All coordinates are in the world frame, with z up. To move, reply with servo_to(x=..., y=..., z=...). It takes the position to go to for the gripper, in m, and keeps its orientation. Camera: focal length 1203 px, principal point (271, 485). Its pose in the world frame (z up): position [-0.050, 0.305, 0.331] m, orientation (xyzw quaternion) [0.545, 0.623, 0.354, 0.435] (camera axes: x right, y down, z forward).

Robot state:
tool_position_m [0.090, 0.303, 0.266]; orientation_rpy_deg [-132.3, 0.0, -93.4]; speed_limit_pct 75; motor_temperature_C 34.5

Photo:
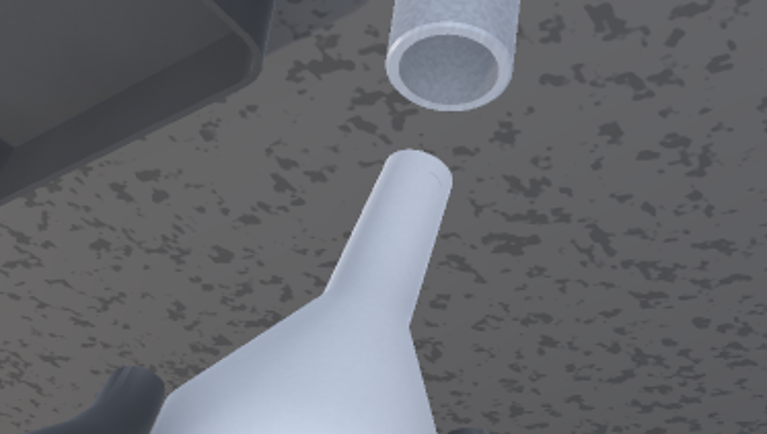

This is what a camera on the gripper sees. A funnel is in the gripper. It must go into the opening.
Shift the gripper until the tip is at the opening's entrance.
servo_to(x=0.080, y=0.304, z=0.257)
